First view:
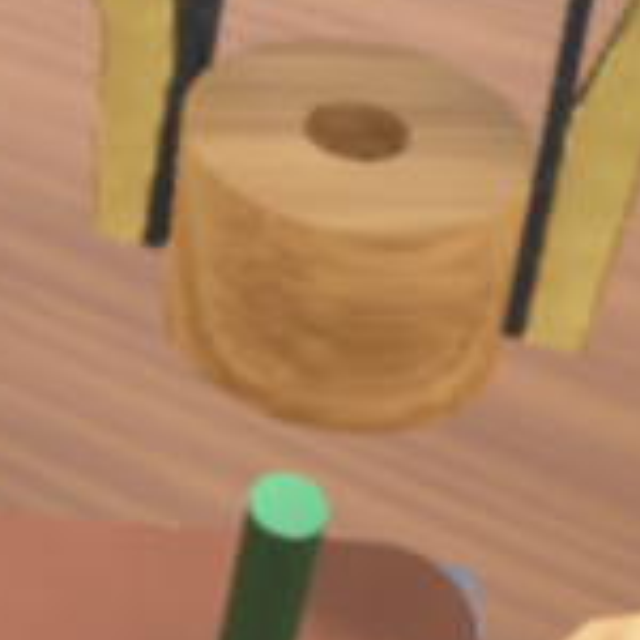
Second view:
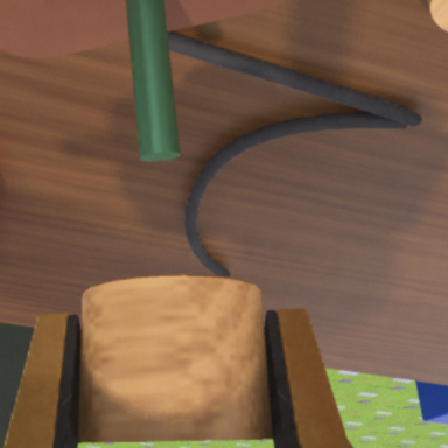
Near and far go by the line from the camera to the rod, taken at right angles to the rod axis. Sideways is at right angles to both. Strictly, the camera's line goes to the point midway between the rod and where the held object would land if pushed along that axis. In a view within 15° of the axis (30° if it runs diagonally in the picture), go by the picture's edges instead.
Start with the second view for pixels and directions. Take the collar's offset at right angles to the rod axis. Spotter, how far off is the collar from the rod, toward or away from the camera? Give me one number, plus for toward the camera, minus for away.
+2.1 mm
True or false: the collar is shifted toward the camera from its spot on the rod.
True
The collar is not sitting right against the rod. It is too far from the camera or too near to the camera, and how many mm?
Too near to the camera, by 2.1 mm.
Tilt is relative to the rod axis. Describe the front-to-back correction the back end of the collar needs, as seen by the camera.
Leaning away from the camera
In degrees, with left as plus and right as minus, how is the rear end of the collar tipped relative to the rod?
+4.2°
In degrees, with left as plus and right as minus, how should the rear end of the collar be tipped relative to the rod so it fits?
-4.2°
